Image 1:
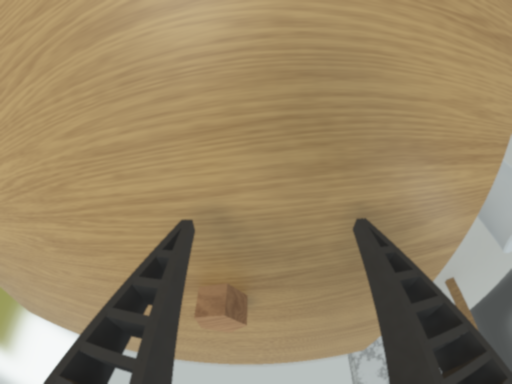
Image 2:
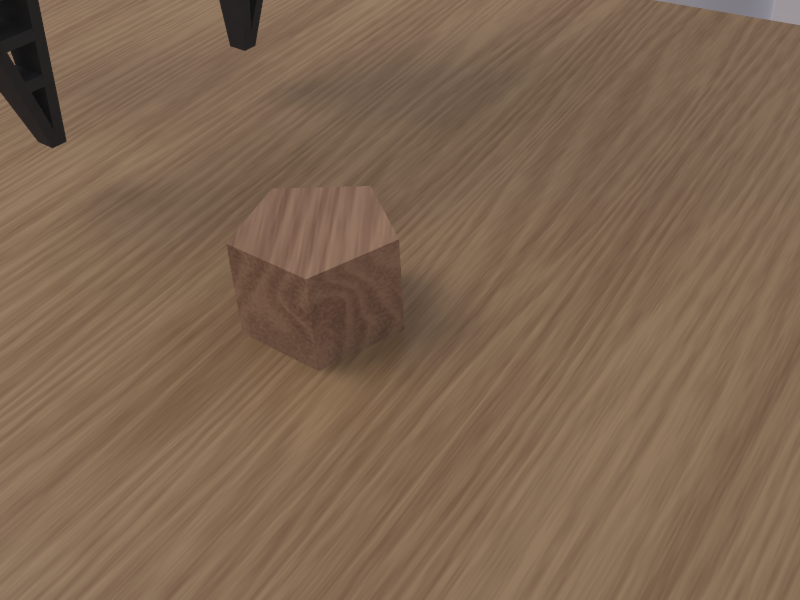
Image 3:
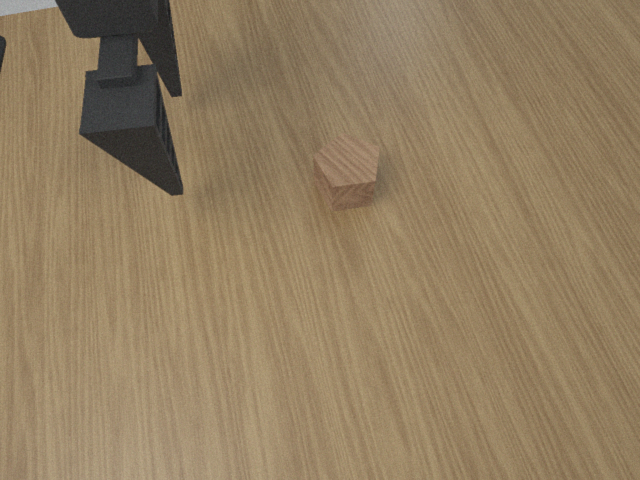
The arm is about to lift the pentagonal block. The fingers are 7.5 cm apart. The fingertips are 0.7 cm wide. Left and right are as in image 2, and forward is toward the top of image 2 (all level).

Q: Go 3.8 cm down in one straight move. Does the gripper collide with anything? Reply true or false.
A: true
